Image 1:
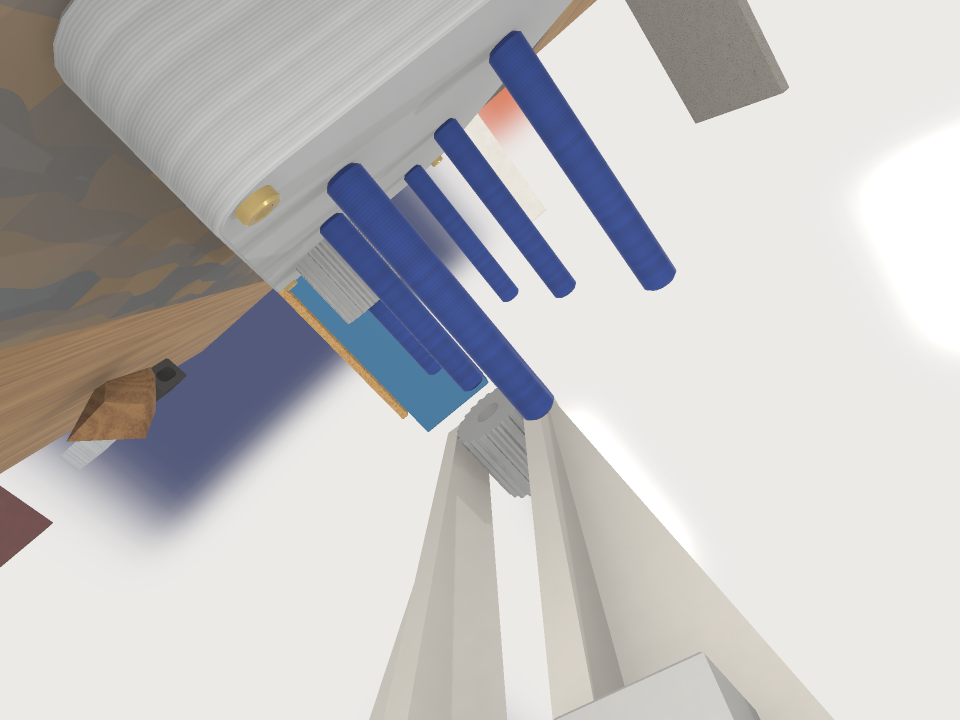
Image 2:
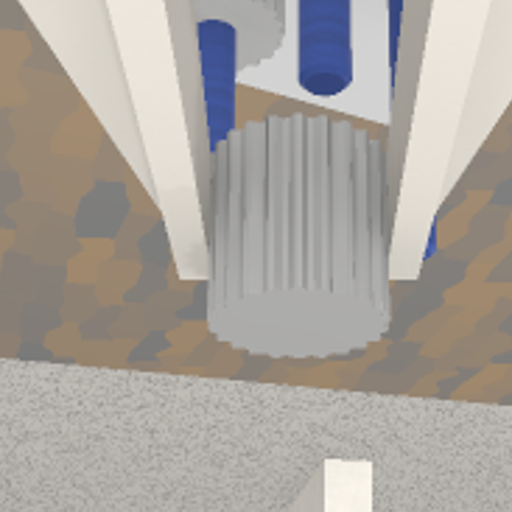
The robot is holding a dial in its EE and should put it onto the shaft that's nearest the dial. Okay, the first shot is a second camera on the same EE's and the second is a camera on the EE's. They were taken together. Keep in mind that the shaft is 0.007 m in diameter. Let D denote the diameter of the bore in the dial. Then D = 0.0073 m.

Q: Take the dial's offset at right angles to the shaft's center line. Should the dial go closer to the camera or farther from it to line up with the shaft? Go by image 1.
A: Closer
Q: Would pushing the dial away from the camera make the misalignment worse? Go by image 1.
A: Yes
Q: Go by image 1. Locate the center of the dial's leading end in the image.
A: [487, 412]
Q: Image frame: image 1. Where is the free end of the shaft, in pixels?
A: [474, 384]
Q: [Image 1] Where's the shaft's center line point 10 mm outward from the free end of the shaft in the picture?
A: [498, 410]
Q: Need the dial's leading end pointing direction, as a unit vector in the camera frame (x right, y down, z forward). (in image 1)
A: [-0.63, -0.72, -0.29]
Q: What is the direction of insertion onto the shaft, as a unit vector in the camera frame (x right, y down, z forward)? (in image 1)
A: [-0.63, -0.72, -0.29]
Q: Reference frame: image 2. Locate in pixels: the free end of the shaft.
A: [324, 84]
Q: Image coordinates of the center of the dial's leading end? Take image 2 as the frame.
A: [298, 161]
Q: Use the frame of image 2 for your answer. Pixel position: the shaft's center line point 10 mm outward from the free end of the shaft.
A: [325, 153]
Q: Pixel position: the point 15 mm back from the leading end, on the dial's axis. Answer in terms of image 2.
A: [298, 267]
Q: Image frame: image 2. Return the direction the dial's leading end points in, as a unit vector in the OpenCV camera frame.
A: [0.00, -0.95, 0.31]
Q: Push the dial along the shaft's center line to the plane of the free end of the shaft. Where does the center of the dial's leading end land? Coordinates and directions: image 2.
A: [298, 94]
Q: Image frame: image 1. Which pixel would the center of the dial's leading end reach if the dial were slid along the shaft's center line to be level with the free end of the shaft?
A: [465, 387]
